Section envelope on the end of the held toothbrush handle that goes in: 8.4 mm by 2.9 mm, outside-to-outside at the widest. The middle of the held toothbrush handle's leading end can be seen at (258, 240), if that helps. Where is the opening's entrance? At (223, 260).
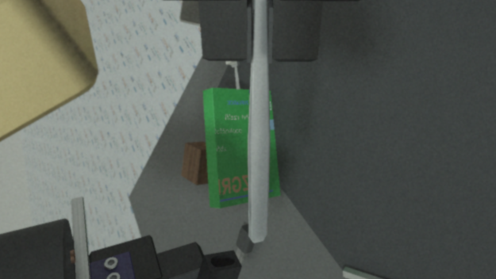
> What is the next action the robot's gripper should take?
Swing the held toothbrush handle's rear end 13° right and 13° away from the camera, pivoting on its leading end. Turn it 10° counterclockwise, as seen from its rear end. Shift the held toothbrush handle 12 mm left and 6 mm toward the camera. Then slide it straight in.
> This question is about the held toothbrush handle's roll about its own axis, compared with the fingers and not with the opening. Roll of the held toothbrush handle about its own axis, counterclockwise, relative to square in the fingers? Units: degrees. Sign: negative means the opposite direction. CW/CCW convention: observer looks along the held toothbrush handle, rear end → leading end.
17
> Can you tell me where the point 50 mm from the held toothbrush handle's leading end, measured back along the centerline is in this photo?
(259, 151)
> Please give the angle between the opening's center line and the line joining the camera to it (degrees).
45°
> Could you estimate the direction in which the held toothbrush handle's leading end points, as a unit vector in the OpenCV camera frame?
[0.01, 0.88, 0.47]
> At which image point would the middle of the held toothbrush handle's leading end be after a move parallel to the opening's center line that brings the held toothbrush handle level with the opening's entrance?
(251, 259)
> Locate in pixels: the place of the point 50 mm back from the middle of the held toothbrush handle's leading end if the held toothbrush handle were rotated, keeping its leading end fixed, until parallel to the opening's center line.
(292, 142)
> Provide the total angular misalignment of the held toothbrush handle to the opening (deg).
18°
